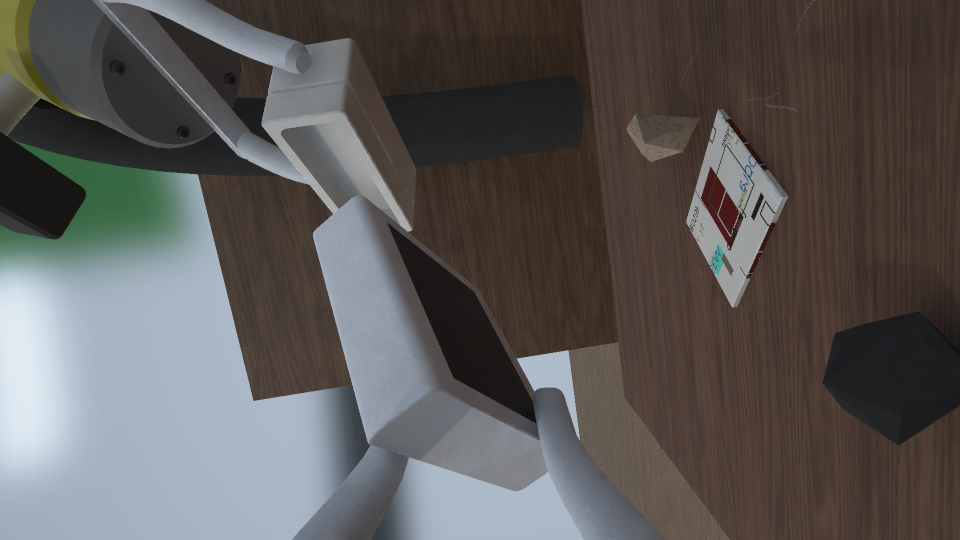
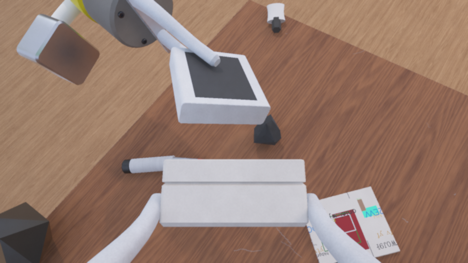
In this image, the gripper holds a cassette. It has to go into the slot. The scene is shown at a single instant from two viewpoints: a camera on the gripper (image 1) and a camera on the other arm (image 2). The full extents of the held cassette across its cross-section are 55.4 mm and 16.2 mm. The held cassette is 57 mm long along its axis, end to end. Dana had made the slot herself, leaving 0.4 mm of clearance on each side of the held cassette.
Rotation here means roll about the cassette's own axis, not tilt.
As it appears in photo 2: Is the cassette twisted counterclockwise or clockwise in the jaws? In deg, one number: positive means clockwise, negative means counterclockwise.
34
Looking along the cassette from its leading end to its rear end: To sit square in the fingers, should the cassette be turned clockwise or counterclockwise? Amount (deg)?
34 deg counterclockwise
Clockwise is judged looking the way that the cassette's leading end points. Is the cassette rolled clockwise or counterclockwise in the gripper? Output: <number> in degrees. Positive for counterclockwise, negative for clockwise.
34
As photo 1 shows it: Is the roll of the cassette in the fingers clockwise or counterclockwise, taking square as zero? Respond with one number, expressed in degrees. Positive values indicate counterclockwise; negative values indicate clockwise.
34
